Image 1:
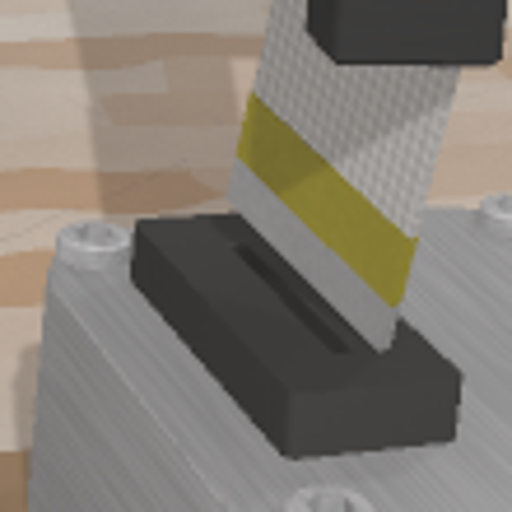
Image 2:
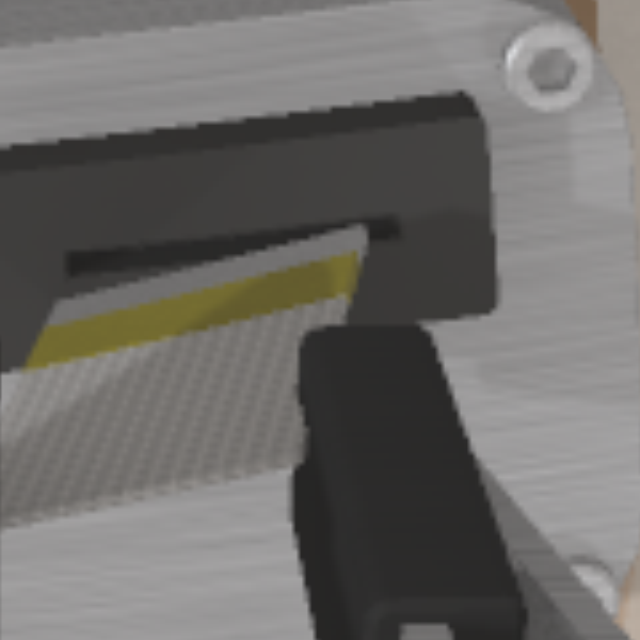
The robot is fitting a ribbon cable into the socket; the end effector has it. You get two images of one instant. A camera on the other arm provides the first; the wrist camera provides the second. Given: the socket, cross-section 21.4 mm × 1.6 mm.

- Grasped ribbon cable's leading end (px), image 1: (304, 270)
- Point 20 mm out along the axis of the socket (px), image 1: (314, 47)
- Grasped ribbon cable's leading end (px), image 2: (211, 271)

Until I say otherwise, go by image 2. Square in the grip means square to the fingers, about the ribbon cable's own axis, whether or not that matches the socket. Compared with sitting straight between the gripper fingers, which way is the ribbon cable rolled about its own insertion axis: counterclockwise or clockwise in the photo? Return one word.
counterclockwise

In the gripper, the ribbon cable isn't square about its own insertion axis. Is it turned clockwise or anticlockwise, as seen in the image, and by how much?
anticlockwise, 21°

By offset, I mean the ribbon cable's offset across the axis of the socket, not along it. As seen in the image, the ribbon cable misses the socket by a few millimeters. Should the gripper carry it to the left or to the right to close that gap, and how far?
To the right, 1.8 mm

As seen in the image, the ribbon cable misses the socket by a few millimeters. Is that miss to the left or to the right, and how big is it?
To the left, 1.8 mm
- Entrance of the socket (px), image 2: (234, 248)
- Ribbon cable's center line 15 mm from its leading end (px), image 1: (345, 105)

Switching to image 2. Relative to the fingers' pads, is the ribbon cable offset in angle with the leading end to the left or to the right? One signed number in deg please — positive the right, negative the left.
13
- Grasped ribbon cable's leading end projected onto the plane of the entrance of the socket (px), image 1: (301, 302)
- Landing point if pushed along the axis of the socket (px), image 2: (208, 255)
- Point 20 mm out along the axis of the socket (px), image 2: (261, 378)

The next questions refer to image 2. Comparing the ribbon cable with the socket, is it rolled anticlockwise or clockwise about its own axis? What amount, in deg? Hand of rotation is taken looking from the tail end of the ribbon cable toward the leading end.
Anticlockwise, 14°

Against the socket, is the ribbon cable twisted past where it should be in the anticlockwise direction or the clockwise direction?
anticlockwise

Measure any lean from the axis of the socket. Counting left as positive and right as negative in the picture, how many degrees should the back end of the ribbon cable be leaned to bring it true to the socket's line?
-14°

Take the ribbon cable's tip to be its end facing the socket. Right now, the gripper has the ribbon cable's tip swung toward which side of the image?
Right
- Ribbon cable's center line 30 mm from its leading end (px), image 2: (119, 499)
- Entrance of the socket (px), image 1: (289, 293)
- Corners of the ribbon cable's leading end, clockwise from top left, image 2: (57, 301), (363, 224), (368, 238), (63, 314)

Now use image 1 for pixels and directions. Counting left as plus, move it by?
1.0 mm

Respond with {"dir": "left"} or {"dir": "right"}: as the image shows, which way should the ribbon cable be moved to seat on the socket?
{"dir": "left"}
